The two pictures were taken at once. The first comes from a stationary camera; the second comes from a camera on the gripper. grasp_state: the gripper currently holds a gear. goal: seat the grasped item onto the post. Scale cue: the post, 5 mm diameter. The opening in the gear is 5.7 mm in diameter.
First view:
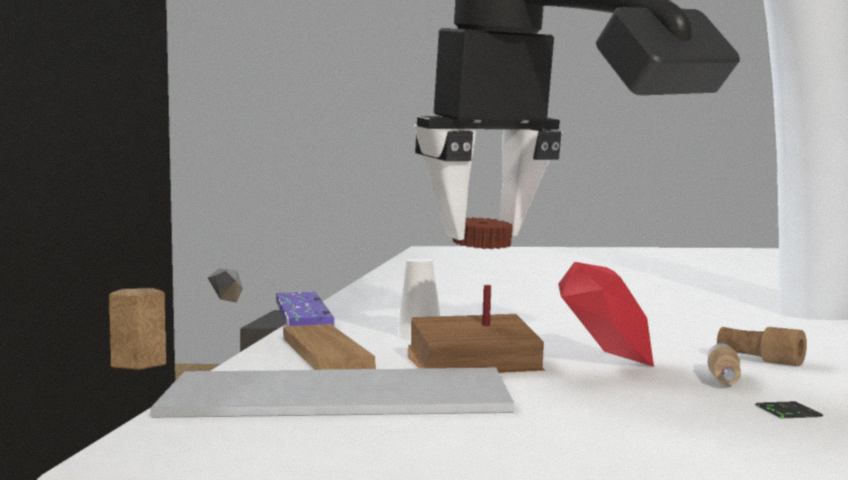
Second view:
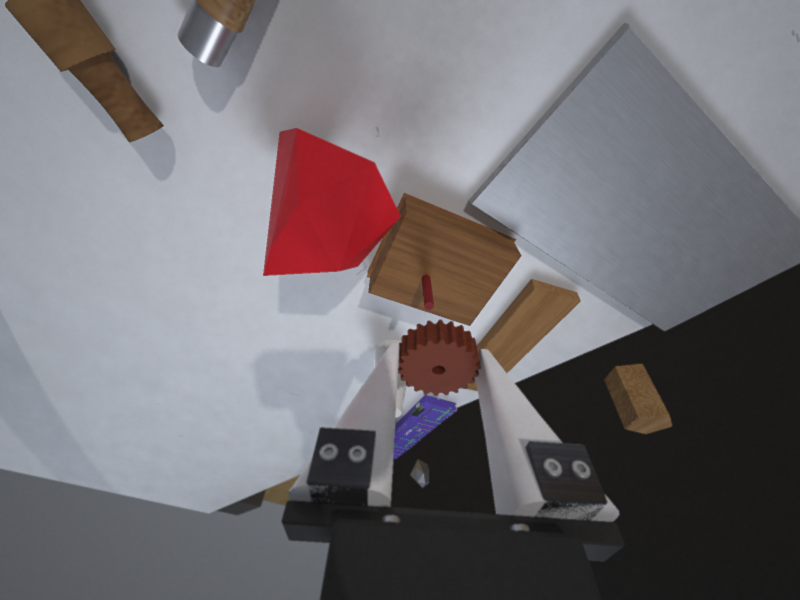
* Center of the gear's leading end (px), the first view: (481, 243)
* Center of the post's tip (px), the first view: (487, 285)
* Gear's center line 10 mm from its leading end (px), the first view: (482, 226)
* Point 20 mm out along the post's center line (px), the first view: (488, 253)
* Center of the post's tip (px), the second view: (429, 306)
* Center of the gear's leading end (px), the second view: (437, 349)
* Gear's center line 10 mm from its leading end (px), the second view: (438, 365)
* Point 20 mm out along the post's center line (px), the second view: (432, 333)
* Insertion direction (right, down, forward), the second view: [0.00, -0.61, 0.79]
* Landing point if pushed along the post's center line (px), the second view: (432, 312)
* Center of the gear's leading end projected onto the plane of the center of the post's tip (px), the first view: (480, 284)
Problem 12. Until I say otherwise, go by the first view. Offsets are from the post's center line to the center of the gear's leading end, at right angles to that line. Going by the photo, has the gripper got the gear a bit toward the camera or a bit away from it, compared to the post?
A bit away from the camera, 2.3 mm.
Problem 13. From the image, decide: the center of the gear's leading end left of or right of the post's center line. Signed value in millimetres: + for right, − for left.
-4.5
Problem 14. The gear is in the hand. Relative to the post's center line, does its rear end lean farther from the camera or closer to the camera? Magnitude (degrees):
Farther, 1 degree
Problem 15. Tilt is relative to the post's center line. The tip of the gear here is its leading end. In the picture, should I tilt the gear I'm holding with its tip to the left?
No
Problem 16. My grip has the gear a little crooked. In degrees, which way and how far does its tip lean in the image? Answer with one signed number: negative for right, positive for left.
2°
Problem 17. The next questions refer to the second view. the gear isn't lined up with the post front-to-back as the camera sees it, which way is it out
back, away from the camera
